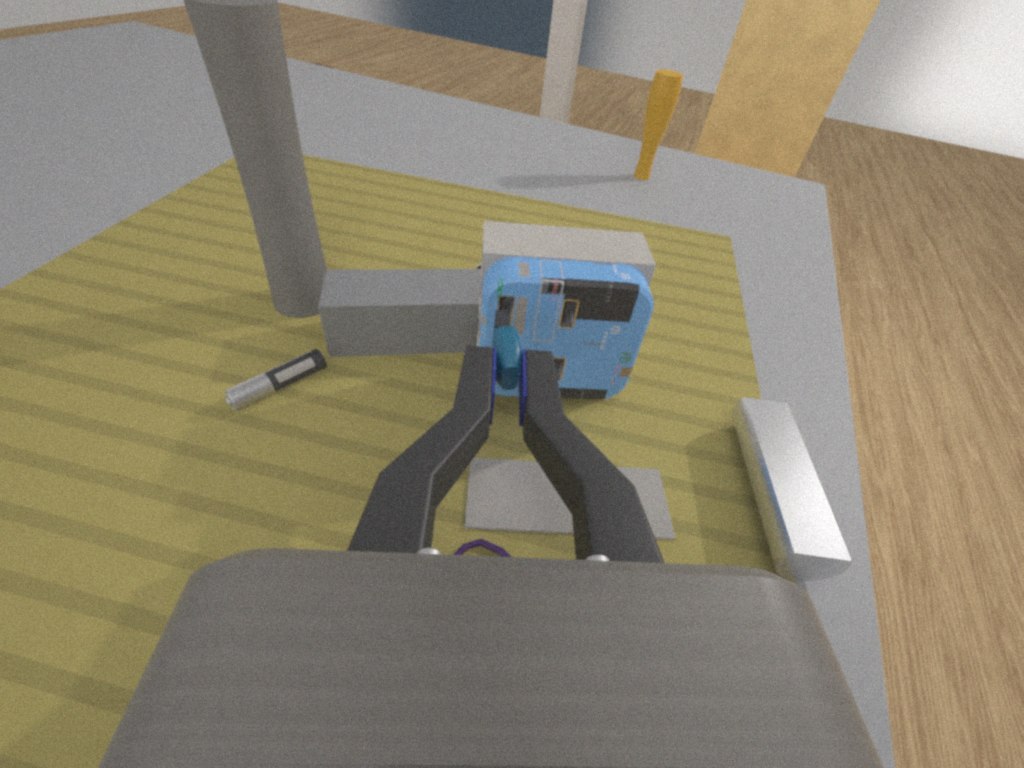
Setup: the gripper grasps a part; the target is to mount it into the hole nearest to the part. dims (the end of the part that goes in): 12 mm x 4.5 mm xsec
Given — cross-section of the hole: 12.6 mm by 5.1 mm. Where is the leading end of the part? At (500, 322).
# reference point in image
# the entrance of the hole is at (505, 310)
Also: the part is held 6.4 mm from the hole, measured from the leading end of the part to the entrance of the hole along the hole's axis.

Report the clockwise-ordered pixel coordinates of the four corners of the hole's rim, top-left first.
(500, 296), (513, 297), (510, 323), (497, 323)
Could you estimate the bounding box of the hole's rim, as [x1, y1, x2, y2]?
[497, 296, 513, 323]
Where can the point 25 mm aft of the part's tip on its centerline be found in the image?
(508, 369)
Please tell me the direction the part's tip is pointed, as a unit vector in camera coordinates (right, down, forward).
[-0.14, -0.74, 0.66]
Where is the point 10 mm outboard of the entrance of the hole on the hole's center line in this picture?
(505, 326)
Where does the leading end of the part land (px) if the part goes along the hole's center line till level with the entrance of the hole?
(500, 311)
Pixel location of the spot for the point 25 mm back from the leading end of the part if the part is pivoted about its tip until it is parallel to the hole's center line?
(501, 366)
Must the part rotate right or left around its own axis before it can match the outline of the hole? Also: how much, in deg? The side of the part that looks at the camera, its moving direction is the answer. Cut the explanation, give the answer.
right, 0.2°
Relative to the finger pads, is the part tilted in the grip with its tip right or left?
left
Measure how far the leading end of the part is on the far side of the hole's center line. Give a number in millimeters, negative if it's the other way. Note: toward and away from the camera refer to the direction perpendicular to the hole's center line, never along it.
0.6
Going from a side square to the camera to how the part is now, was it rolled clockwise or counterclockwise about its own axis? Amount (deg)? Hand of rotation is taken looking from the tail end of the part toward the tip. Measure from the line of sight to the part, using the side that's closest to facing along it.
clockwise, 11.8°
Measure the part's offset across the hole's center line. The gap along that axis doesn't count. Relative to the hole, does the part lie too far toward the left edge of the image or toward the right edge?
It lies too far toward the left edge.
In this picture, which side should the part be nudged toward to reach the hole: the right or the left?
It should be nudged toward the right.
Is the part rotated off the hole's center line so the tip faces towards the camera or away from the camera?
towards
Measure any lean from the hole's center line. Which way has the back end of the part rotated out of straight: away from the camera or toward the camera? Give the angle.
Away from the camera, 3.4°
